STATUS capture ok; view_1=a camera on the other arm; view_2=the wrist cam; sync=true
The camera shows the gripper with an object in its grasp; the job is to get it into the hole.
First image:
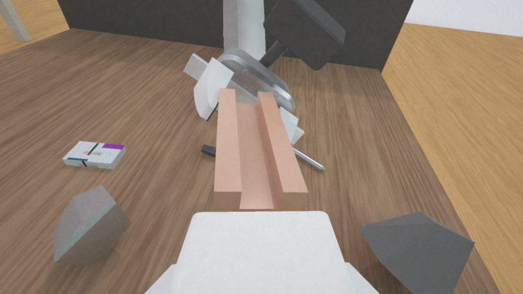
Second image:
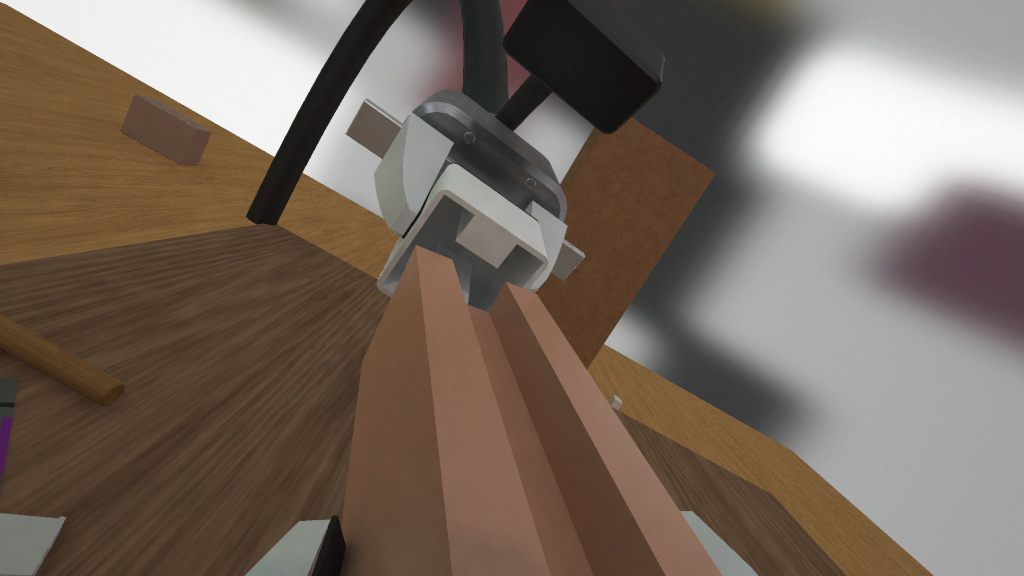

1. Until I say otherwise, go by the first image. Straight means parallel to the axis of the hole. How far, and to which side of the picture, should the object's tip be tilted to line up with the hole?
6° to the left
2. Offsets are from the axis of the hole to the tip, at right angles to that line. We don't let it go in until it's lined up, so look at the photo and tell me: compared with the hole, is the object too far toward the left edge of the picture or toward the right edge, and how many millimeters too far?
Toward the left edge, 1.7 mm
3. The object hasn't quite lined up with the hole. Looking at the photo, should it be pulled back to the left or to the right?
It should be pulled back to the right.
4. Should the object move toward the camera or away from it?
toward
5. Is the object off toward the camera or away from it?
away
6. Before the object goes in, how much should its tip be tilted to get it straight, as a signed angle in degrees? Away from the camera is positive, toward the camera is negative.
-10°
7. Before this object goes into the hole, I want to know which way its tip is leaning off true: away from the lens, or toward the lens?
Away from the lens
